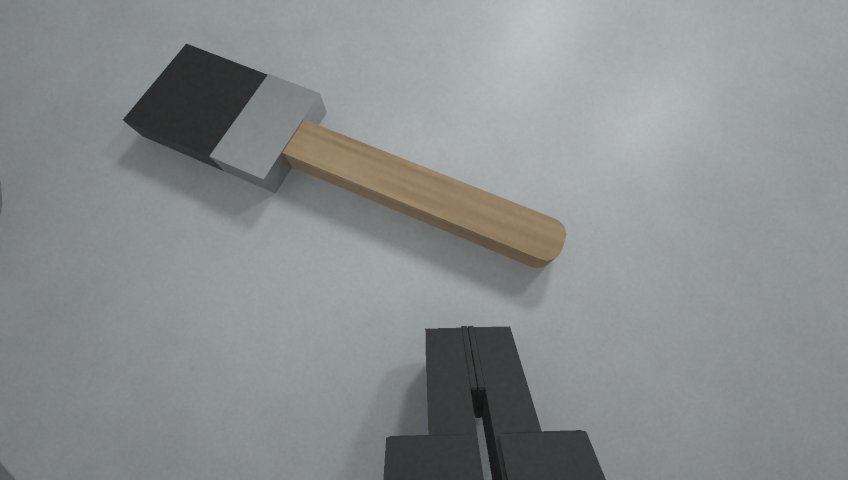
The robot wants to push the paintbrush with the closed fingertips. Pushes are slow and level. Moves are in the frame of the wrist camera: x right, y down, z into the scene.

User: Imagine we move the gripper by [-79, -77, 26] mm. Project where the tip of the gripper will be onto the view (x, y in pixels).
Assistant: [275, 145]

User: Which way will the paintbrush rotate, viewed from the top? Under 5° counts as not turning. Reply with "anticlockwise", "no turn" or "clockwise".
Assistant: no turn
